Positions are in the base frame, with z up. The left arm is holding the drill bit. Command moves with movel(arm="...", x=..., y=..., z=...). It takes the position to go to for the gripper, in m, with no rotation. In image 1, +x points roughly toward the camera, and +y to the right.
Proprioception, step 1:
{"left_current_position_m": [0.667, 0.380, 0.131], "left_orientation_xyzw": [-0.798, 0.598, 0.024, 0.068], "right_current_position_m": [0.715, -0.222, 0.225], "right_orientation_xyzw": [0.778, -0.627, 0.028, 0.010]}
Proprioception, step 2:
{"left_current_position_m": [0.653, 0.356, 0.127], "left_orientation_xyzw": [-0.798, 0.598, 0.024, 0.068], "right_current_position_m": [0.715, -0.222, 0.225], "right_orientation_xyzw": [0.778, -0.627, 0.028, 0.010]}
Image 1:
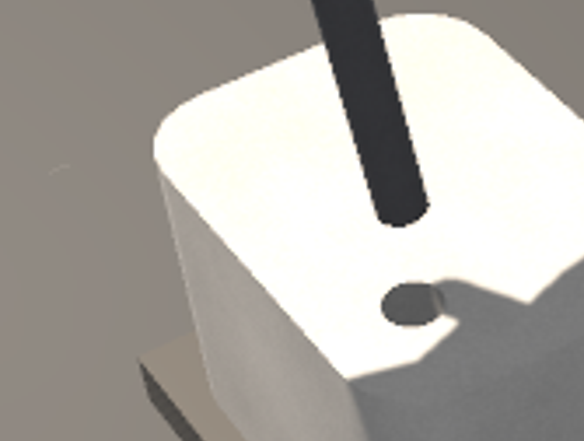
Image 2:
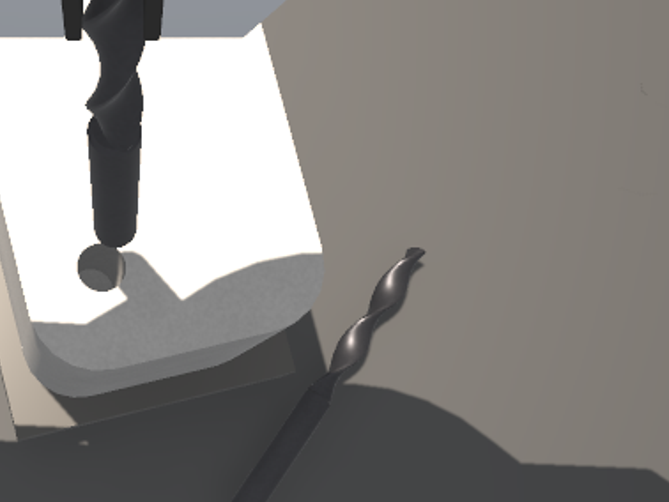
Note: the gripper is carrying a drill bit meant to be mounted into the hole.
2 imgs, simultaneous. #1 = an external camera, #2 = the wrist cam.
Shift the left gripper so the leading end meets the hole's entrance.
movel(arm="left", x=0.656, y=0.356, z=0.115)
